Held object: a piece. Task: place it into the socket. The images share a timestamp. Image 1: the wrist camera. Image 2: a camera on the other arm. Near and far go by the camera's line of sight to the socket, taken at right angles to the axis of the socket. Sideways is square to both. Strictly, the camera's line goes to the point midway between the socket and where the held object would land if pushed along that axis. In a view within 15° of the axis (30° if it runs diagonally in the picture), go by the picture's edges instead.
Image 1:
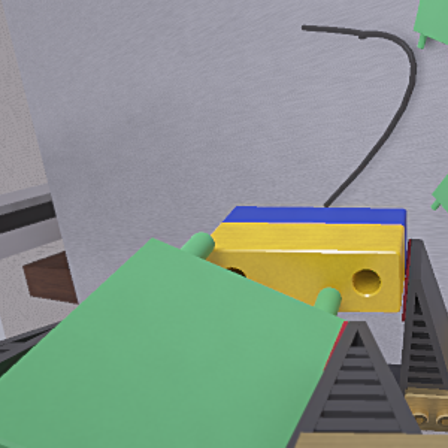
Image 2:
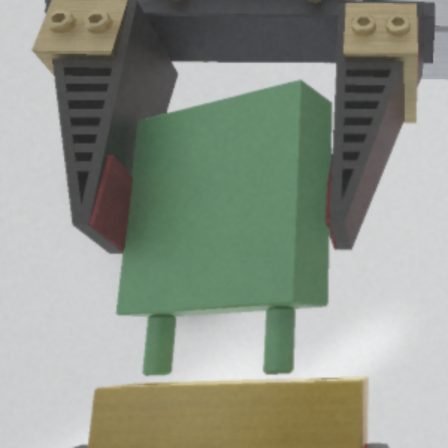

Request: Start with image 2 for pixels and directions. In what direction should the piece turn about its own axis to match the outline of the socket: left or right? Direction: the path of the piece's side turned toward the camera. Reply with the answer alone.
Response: Right
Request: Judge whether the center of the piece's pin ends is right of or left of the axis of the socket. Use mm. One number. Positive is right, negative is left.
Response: -5.4
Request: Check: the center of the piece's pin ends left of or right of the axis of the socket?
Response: Left
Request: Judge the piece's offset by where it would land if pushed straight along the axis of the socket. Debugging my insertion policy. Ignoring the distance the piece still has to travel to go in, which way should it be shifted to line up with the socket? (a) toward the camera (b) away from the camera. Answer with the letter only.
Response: a
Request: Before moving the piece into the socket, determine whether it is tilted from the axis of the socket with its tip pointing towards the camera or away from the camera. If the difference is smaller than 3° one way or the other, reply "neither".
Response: neither
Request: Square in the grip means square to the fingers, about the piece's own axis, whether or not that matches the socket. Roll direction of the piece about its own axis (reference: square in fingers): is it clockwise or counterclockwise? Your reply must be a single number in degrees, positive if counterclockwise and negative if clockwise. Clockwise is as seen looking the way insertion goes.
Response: -25.5
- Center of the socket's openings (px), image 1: (299, 282)
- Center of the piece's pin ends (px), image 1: (267, 269)
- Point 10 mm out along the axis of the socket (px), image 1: (287, 308)
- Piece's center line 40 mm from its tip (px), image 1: (187, 408)
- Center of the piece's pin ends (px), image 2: (214, 374)
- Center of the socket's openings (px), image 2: (242, 381)
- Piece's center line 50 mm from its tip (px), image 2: (230, 143)
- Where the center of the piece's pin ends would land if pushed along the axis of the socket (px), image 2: (213, 381)
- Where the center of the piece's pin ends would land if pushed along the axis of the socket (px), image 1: (269, 266)
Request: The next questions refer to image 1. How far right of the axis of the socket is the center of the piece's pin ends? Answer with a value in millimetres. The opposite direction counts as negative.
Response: -7.9
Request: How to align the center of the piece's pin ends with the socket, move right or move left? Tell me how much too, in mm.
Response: Right, 7.9 mm
